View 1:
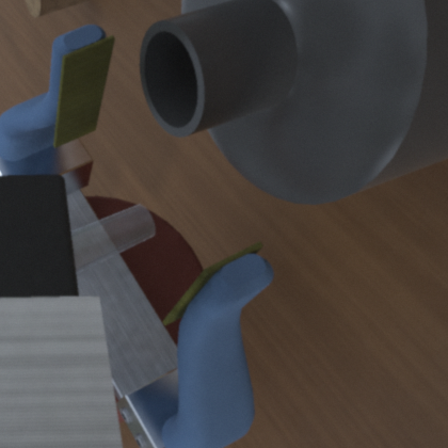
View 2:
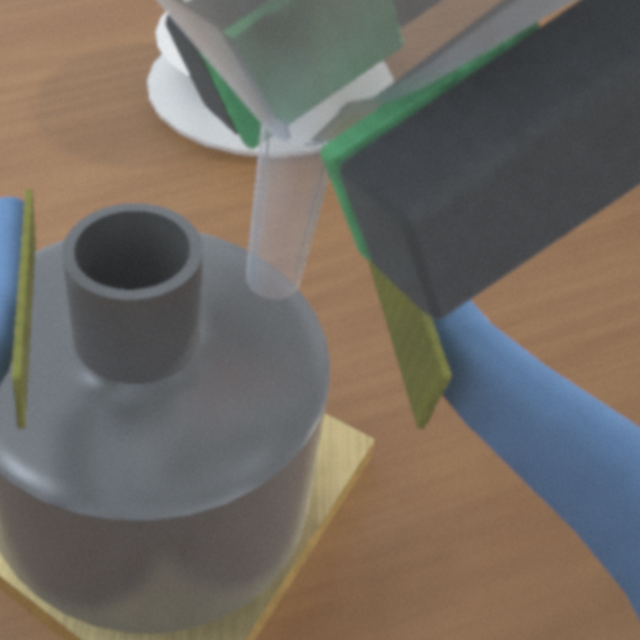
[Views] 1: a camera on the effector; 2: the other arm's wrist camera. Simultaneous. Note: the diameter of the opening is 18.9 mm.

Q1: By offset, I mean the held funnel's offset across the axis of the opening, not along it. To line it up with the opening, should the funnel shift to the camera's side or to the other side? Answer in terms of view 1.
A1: the camera's side

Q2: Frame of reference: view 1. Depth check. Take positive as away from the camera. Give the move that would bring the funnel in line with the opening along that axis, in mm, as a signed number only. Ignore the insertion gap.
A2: -7.8

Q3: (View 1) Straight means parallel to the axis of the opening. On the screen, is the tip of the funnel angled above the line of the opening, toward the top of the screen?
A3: Yes

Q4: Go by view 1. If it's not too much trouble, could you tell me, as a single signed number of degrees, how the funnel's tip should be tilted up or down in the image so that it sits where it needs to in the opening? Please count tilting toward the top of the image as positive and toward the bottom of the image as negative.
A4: -4.3°
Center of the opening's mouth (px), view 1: [169, 80]
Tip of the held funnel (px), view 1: [145, 220]
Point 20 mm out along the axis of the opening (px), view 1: [78, 109]
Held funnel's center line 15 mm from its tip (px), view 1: [82, 248]
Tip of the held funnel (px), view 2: [272, 278]
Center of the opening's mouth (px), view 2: [131, 248]
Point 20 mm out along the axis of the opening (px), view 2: [126, 148]
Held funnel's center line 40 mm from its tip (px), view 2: [319, 29]
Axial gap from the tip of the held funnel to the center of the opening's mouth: 9.9 mm
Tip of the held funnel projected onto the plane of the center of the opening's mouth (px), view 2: [268, 327]
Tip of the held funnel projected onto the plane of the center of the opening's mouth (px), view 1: [186, 205]

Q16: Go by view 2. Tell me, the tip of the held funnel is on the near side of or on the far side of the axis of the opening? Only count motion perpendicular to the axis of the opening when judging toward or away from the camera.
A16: Near side

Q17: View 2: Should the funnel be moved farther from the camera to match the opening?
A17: Yes
